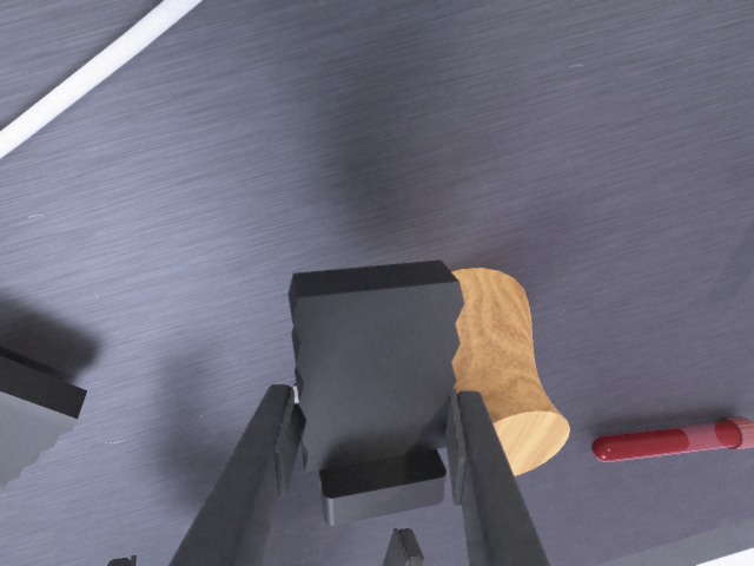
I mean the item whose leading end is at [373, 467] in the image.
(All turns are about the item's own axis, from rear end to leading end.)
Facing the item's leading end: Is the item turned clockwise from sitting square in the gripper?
yes
